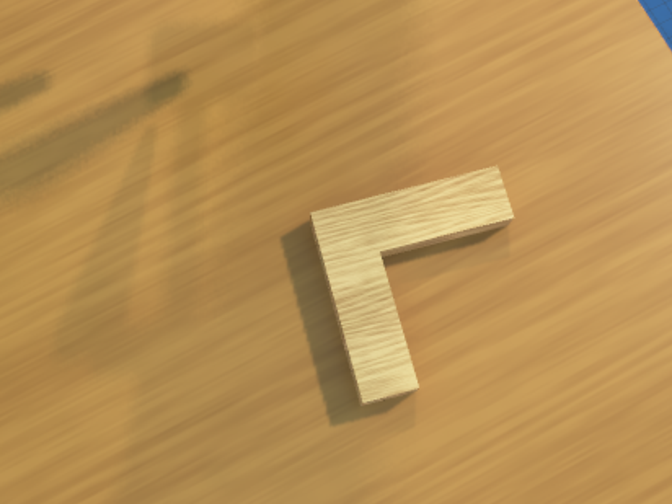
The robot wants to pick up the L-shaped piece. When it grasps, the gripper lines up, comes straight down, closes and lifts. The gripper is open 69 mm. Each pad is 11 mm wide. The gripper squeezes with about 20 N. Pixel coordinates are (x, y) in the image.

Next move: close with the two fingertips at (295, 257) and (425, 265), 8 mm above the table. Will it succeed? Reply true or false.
true
